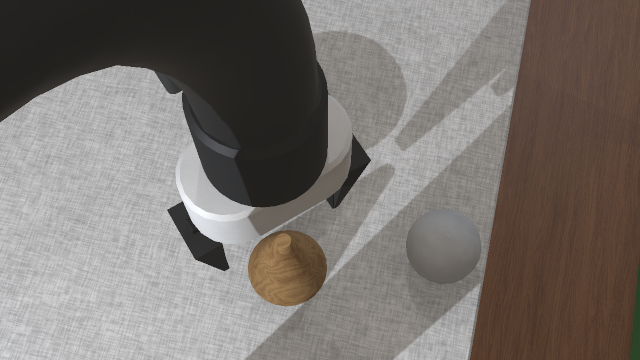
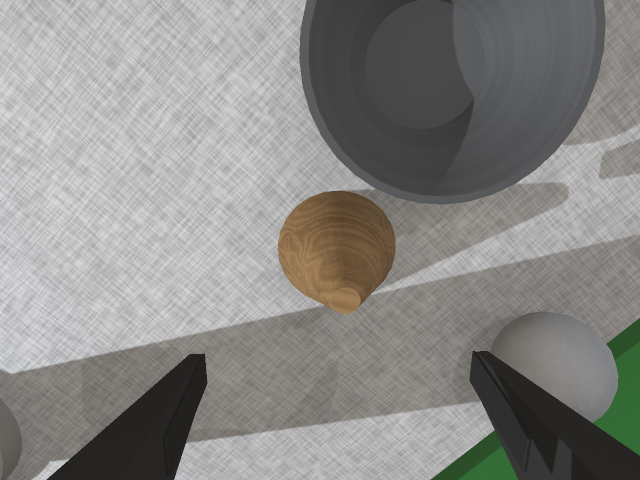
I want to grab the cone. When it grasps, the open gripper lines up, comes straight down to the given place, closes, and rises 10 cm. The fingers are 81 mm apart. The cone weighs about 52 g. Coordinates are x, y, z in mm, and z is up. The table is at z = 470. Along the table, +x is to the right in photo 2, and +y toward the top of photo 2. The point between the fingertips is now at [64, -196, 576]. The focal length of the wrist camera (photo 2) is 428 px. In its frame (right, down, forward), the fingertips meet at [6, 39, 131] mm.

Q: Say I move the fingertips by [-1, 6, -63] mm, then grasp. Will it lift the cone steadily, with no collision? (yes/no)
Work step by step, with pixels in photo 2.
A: Open fingertips: [237, 275] and [419, 274]
Their height above the table: 43 mm
Way in: clear.
The fingers overlap it by 25 mm from their tips.
Width at the pads: 29 mm
Once gripped, the pads press on it about 20° from head-on.
Weight: about 52 g
Center of mass: [339, 261], 2 mm horizontally from the middle of where it's gripped
The pads can hold that.
Answer: yes

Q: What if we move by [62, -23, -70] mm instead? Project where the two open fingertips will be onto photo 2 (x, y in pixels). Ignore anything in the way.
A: [374, 326] and [542, 325]

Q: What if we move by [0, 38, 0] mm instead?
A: [196, 247] and [483, 246]

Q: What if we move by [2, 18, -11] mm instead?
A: [217, 299] and [469, 297]

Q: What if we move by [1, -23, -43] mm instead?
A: [238, 358] and [432, 356]
